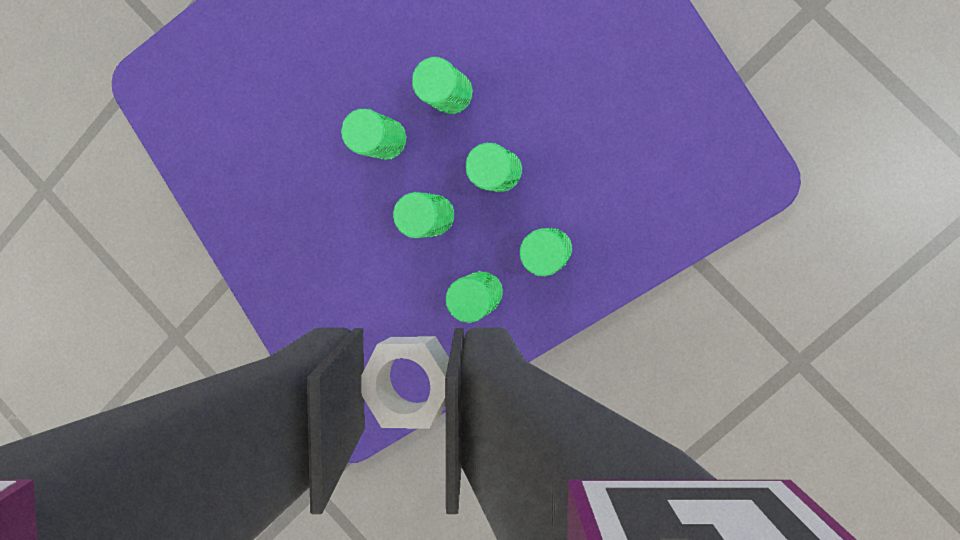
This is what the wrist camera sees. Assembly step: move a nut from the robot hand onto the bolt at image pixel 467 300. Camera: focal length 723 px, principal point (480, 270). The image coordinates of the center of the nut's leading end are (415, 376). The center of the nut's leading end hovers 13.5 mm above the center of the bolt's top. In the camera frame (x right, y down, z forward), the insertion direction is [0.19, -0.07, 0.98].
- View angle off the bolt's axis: 14 degrees
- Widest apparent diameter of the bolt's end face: 45 px
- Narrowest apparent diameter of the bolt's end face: 43 px
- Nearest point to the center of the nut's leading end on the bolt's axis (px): (452, 307)
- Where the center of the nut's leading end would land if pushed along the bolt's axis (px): (433, 362)
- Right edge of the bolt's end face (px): (489, 300)
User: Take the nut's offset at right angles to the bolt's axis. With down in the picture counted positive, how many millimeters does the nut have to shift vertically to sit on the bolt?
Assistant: -14 mm
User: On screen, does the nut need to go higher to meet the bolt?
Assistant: Yes
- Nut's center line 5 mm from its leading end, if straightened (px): (408, 382)
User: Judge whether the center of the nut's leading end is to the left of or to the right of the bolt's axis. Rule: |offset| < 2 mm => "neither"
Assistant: Left
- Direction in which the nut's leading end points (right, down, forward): [0.19, -0.07, 0.98]
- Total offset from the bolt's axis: 16 mm
